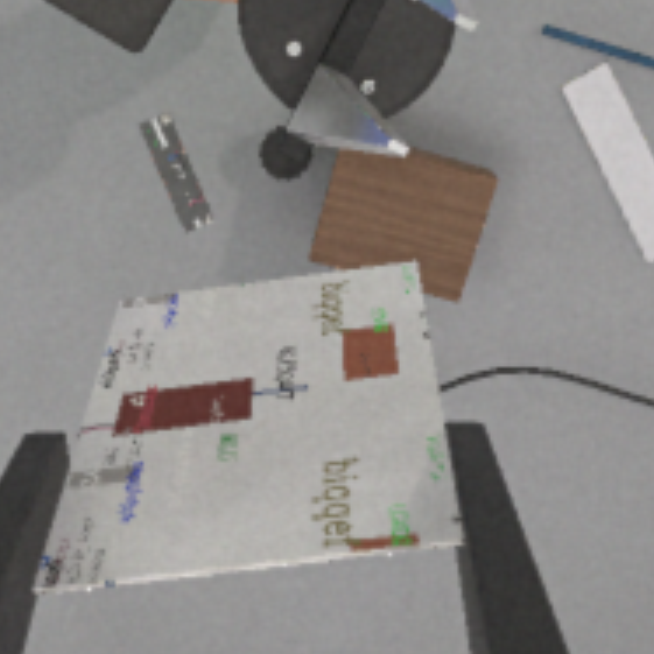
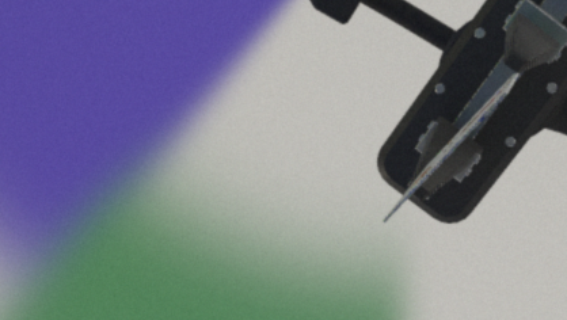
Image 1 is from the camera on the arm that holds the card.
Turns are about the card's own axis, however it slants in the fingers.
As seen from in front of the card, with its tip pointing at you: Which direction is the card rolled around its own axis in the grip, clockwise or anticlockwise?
clockwise
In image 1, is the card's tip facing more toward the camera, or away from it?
away
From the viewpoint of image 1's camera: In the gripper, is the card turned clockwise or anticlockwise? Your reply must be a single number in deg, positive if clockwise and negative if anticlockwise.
-6.6
